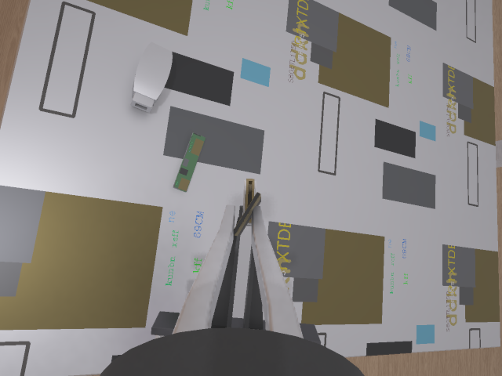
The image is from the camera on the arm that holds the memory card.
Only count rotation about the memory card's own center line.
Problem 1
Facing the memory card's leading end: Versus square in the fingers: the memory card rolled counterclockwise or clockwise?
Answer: Counterclockwise
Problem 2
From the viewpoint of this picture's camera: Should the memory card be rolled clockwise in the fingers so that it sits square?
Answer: No
